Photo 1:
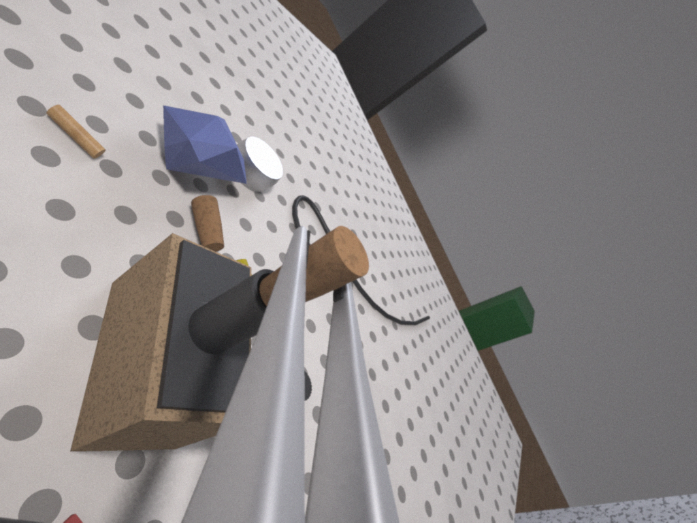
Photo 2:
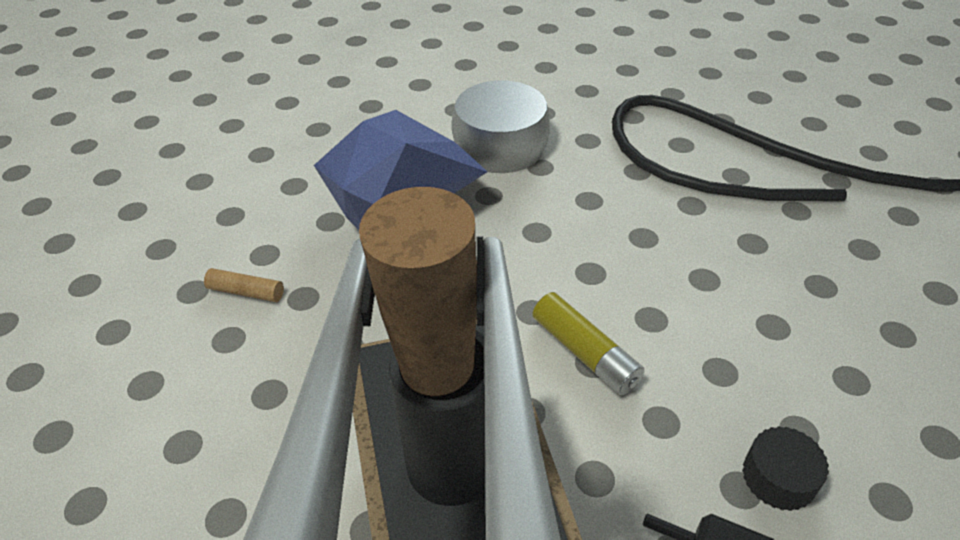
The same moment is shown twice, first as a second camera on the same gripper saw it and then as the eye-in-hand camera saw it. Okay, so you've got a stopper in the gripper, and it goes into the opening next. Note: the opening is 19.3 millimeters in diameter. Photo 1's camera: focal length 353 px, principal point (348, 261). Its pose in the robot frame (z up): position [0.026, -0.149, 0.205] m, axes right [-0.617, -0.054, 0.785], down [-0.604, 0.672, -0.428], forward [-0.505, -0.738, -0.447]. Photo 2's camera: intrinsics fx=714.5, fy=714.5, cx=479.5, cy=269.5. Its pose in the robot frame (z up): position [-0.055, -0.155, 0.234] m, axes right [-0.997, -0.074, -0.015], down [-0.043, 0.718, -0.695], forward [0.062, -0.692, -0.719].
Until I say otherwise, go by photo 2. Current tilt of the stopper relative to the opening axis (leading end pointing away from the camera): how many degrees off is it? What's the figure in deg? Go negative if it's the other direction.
+1

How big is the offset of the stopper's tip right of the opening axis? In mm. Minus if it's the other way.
-1

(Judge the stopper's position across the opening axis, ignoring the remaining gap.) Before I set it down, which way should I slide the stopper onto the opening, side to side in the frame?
Right

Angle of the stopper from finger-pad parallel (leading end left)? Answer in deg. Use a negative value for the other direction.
-2

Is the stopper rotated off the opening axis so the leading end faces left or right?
Right

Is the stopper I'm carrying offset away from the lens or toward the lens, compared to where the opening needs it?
It's offset toward the lens.

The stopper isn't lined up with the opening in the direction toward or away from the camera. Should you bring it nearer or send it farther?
Farther
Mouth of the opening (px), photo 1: (275, 294)
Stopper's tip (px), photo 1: (274, 294)
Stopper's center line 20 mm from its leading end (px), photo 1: (309, 274)
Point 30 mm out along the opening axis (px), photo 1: (329, 263)
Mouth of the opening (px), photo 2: (443, 362)
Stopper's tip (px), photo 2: (437, 364)
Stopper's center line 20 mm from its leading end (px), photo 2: (428, 304)
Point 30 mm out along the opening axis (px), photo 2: (435, 265)
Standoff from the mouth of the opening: 1 mm
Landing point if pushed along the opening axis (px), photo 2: (437, 368)
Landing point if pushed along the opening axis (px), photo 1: (272, 295)
